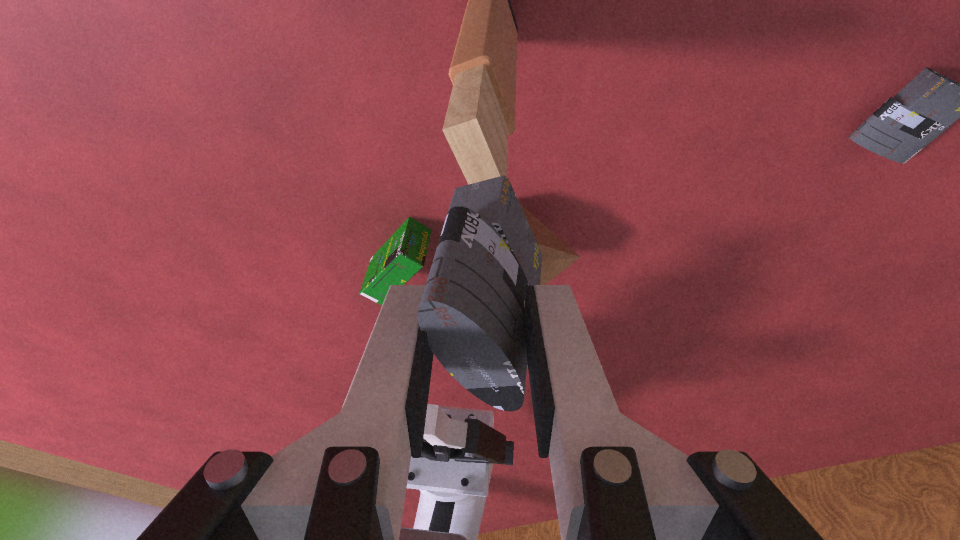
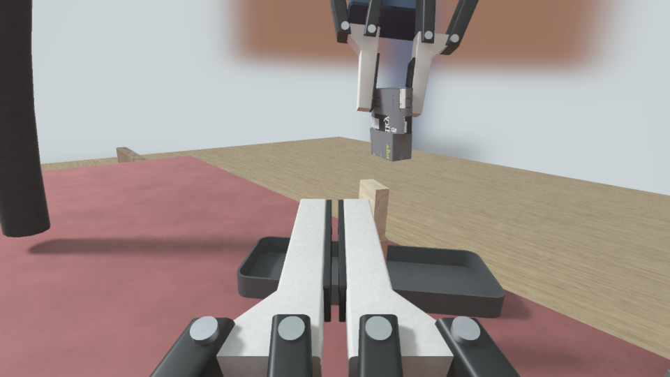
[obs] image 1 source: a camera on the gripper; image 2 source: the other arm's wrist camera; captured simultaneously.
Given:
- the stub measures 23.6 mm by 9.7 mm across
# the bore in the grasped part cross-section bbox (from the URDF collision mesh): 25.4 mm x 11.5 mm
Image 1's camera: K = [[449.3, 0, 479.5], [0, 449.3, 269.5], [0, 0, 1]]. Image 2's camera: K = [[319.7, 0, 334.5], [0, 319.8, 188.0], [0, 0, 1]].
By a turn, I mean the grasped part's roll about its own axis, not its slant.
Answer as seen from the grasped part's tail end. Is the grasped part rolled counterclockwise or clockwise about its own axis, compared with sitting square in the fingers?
counterclockwise
